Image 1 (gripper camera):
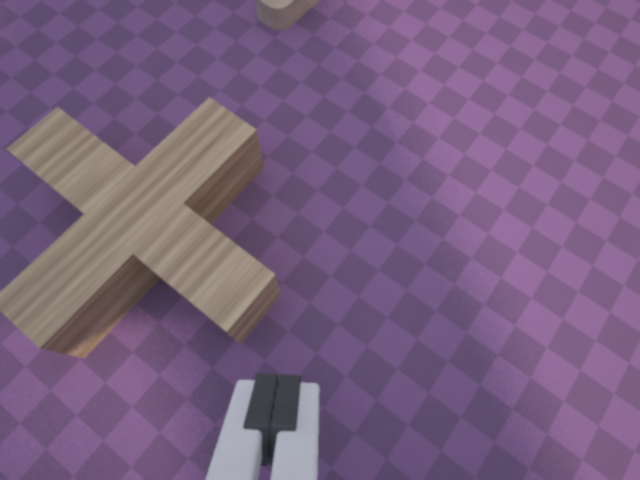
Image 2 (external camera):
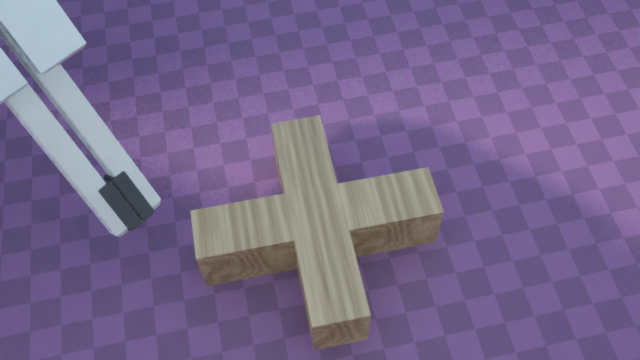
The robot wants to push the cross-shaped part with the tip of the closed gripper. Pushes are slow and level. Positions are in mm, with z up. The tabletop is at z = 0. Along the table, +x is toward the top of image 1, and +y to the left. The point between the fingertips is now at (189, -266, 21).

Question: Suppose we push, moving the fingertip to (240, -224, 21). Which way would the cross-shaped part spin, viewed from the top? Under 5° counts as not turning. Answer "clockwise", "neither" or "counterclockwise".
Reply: neither
